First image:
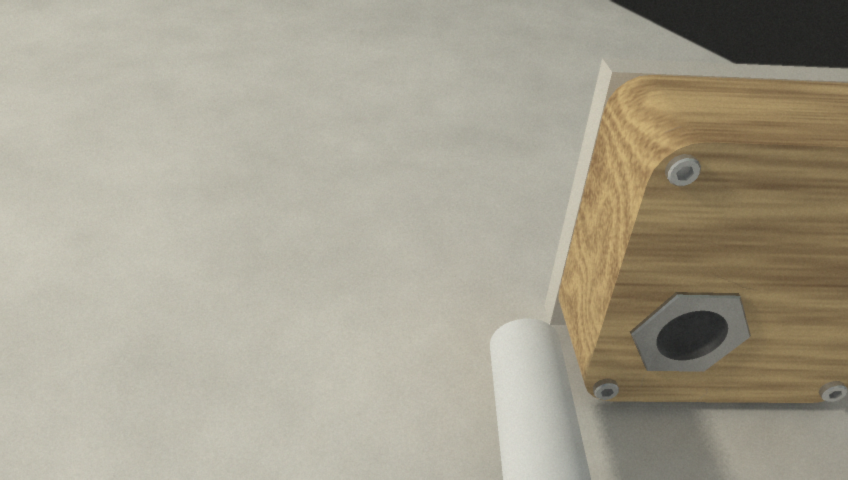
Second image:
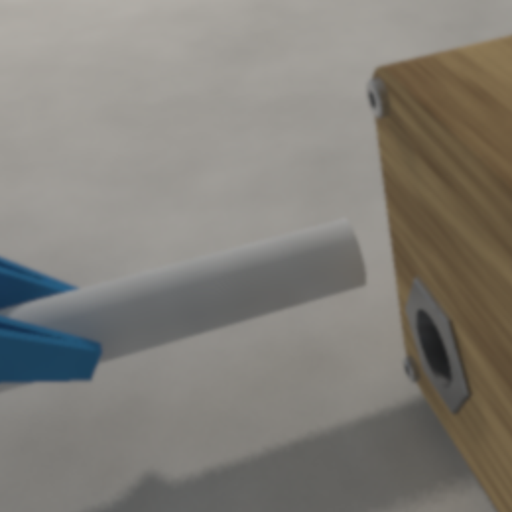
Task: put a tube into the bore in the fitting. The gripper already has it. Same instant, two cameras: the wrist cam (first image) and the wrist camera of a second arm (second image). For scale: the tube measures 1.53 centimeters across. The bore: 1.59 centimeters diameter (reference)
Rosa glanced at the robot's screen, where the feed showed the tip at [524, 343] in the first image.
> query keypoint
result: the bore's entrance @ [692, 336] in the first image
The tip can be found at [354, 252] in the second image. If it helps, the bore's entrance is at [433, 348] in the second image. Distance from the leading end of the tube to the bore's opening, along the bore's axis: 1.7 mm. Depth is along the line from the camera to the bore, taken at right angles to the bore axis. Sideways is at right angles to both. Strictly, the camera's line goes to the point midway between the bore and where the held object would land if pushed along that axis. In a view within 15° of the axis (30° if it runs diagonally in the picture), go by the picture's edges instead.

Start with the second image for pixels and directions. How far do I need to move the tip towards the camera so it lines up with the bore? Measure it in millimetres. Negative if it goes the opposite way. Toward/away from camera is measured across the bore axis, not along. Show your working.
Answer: The second image: tip at [354, 252], bore at [433, 348]
The first image: tip at [524, 343], bore at [692, 336]
Let g be the gap along the axis, d the offset away from the second image's camera, and s the offset downward in the second image
s ≈ -23.5 mm
In the second image it looks 9.1 mm out along the axis: 0.96 g + 0.27 d + 0.02 s = 9.1
In the first image it looks -31.9 mm across the axis (right is positive): -1.0 d + 0.08 s = -31.9
Solving: g = 1.5 mm, d = 30.0 mm
Answer: +30.0
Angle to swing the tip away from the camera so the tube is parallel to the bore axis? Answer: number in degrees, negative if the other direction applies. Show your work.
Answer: If it were straight, the tube would be seen about 78° from end-on
It's seen about 80° from end-on
Its back end leans 80 - 78 = 2° away from the camera, so its tip points towards the camera
Answer: +2
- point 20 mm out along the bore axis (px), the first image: [729, 409]
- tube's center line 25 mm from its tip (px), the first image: [540, 441]
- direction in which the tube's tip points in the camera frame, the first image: [0.01, -0.60, 0.80]
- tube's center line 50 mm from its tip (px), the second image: [122, 317]
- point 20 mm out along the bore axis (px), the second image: [333, 385]
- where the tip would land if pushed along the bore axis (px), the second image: [362, 250]
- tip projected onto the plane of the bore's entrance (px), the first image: [523, 338]
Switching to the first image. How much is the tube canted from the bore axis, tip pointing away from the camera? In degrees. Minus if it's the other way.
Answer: +1
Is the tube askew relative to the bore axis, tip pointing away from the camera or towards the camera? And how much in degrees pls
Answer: away, 1°
